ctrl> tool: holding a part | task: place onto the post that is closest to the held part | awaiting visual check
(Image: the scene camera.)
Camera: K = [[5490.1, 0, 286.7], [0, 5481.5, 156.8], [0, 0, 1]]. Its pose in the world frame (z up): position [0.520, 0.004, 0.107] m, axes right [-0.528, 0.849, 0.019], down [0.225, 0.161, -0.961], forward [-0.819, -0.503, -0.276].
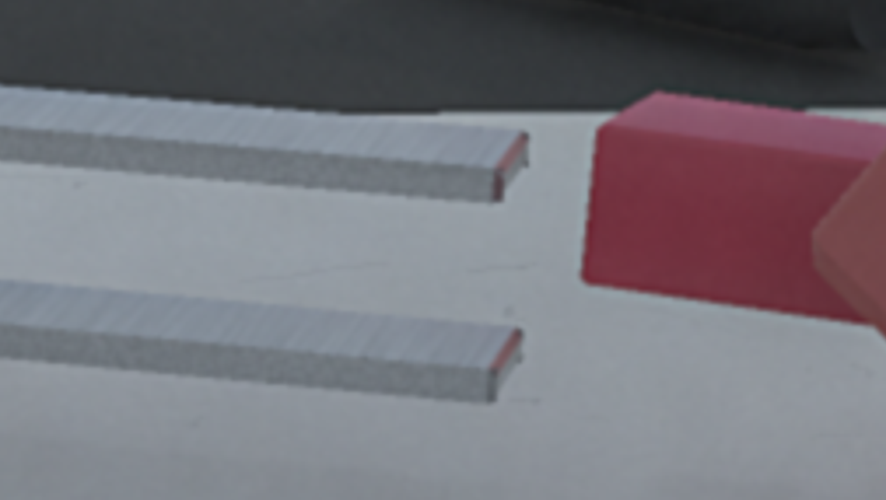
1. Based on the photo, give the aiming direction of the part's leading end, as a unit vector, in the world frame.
[0.26, -0.96, 0.04]
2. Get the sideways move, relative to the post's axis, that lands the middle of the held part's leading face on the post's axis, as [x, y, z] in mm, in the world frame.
[0.3, 0.1, 0.7]
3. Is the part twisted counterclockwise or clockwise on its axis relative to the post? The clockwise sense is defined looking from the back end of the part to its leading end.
clockwise
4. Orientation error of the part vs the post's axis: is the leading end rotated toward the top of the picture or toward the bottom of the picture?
up
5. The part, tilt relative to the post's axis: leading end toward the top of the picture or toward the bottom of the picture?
up
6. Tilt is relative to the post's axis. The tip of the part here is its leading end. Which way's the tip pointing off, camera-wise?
Away from the camera.
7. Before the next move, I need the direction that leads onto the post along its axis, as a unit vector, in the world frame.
[0.31, -0.95, 0.00]
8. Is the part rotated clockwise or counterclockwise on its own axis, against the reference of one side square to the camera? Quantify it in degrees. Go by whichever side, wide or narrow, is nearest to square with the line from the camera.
10° counterclockwise
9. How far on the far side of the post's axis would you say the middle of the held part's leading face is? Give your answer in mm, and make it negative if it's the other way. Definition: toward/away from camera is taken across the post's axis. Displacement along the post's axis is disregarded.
0.5
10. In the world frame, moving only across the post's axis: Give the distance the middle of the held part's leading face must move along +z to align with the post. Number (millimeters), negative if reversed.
0.7
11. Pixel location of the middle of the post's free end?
[516, 167]
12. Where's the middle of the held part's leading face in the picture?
[616, 186]
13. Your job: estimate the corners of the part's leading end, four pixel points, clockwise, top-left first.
[594, 123], [654, 90], [637, 245], [577, 286]
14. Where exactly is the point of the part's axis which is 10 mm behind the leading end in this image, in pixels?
[794, 211]
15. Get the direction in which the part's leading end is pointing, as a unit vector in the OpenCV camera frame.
[-0.96, -0.14, 0.26]
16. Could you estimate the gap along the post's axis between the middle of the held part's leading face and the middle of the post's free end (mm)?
5.6
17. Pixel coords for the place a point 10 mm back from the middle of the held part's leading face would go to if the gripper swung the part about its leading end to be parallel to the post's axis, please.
[796, 201]
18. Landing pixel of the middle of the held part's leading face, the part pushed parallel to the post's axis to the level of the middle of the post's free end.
[517, 177]
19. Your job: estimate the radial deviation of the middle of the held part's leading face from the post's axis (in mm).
0.8
